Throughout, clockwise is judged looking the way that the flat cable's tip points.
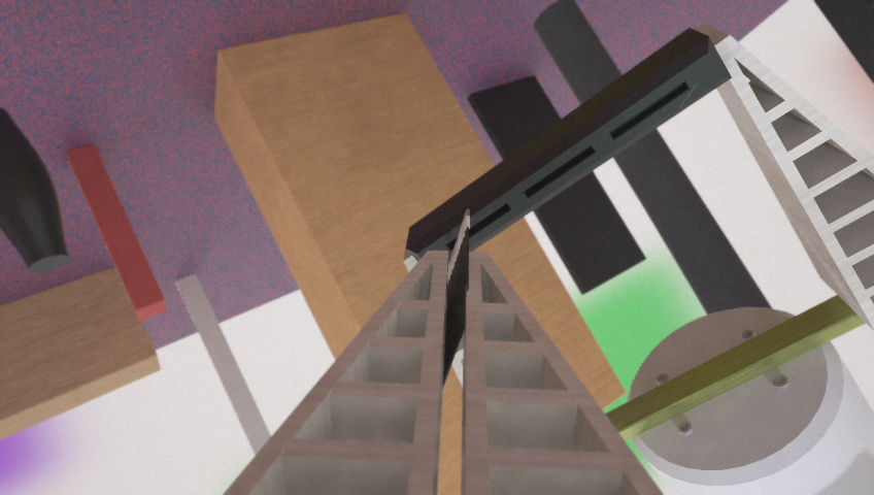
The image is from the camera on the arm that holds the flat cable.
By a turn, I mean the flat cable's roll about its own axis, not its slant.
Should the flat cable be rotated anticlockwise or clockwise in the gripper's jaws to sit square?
anticlockwise
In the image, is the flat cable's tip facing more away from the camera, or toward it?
away
